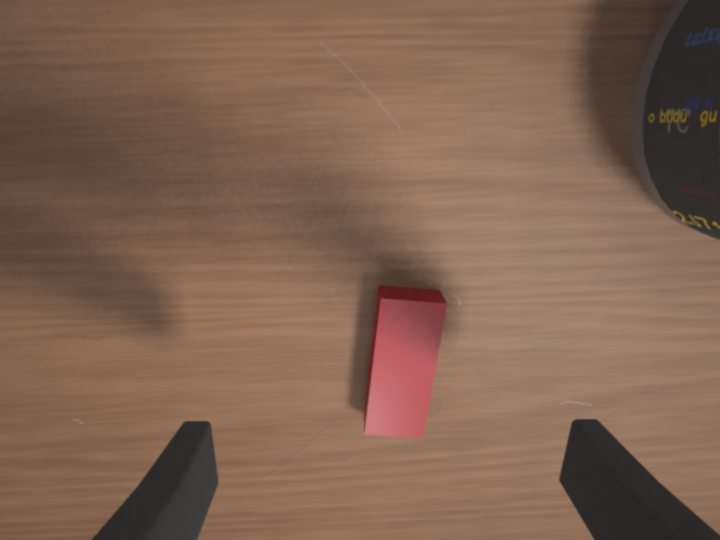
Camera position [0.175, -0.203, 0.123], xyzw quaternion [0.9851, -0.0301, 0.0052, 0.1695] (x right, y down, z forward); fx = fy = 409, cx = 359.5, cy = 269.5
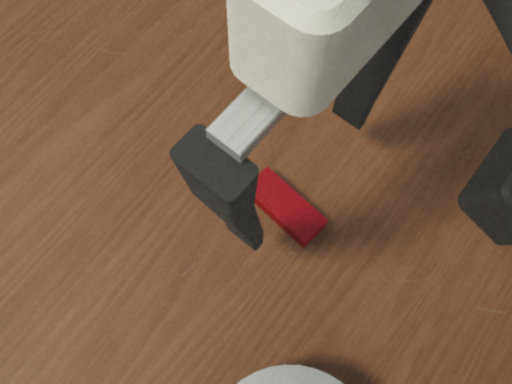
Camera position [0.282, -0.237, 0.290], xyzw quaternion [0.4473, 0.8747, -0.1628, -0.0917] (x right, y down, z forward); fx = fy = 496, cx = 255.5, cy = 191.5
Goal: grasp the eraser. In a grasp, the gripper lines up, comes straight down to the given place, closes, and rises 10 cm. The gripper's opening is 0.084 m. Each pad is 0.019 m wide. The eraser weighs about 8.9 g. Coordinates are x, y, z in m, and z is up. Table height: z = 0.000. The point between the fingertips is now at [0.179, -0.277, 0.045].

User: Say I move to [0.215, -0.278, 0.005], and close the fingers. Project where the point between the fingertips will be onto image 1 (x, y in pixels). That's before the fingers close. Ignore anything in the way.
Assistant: [487, 356]

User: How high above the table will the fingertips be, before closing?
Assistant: 0.005 m

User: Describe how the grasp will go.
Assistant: It's held firmly, and lifts cleanly.
